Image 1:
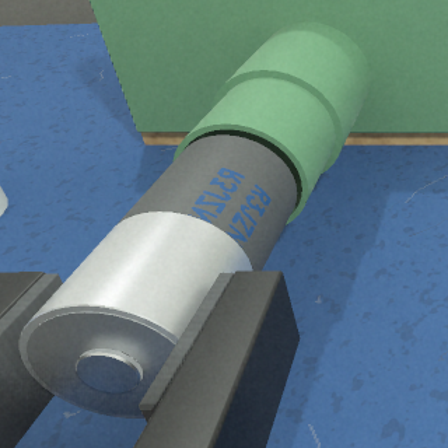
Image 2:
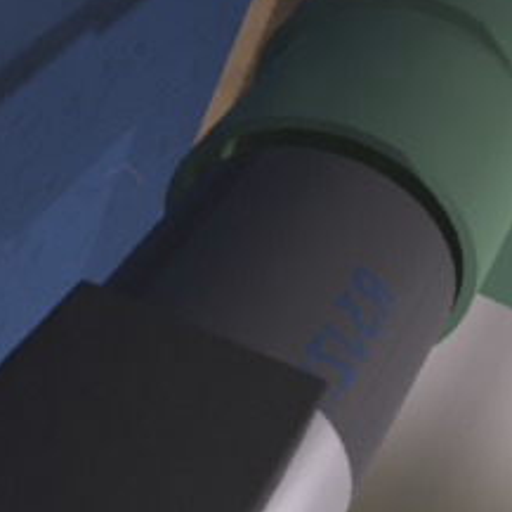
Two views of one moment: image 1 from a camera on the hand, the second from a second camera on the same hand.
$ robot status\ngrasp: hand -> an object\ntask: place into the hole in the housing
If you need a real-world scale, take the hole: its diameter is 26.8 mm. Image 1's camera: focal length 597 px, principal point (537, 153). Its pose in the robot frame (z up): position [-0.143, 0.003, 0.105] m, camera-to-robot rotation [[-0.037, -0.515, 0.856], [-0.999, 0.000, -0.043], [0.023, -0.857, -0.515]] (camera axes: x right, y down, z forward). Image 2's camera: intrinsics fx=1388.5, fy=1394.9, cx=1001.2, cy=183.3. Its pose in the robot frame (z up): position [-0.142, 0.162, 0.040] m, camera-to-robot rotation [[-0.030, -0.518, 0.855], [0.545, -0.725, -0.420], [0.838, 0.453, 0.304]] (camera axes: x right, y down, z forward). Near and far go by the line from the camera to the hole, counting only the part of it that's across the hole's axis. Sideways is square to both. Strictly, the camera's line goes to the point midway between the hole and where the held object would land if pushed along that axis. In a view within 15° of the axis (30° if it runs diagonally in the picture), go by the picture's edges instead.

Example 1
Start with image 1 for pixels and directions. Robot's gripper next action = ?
It's lined up and straight, so push it straight in.
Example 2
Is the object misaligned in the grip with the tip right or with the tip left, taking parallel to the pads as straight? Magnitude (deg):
left, 1°
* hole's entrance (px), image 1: (241, 180)
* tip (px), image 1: (237, 184)
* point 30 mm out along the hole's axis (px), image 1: (178, 271)
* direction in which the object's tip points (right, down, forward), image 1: [-0.04, -0.52, 0.86]
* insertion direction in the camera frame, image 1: [-0.04, -0.52, 0.86]
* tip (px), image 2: (318, 260)
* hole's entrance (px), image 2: (323, 248)
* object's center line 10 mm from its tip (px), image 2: (275, 323)
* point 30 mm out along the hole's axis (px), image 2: (176, 459)
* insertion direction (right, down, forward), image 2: [-0.03, -0.52, 0.85]
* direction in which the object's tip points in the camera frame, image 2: [-0.03, -0.52, 0.85]
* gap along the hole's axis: 1.9 mm
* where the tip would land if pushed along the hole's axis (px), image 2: (326, 249)
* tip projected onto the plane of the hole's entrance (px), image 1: (241, 179)
